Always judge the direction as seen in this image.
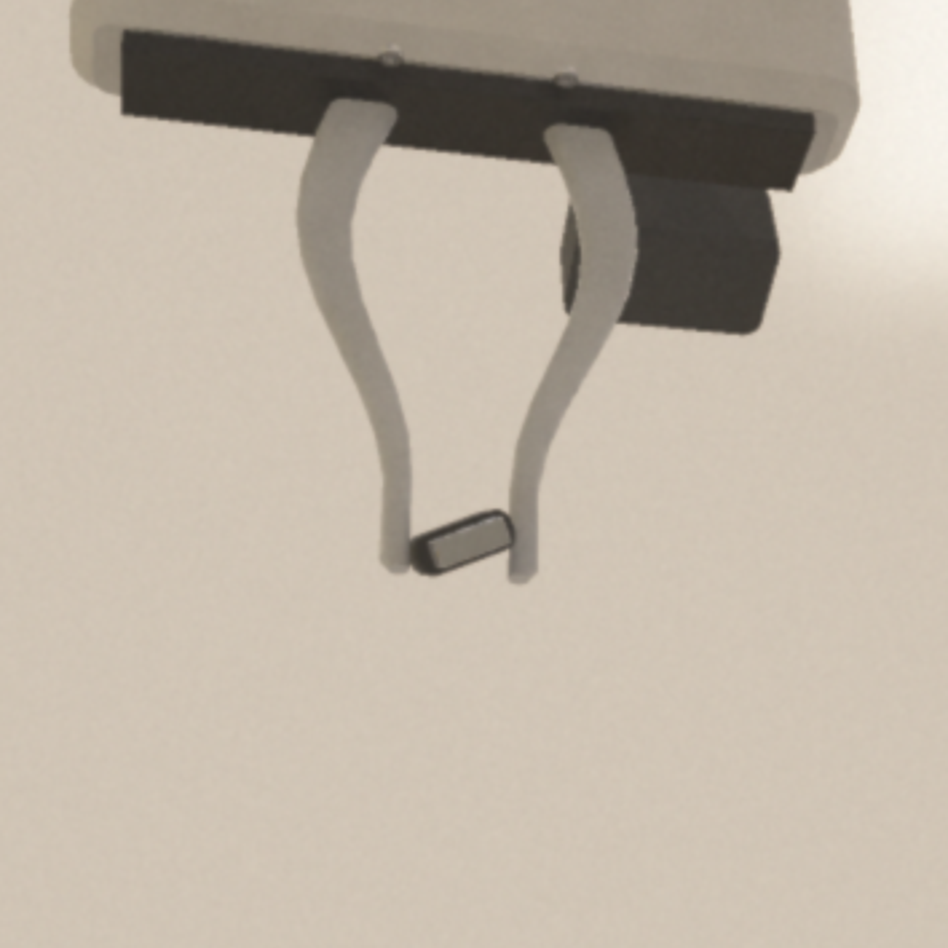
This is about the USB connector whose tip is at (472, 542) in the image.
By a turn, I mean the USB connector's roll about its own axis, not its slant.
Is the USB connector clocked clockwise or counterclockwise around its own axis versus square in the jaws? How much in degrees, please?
25 degrees counterclockwise

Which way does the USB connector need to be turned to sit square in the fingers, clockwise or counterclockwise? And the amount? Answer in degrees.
25 degrees clockwise
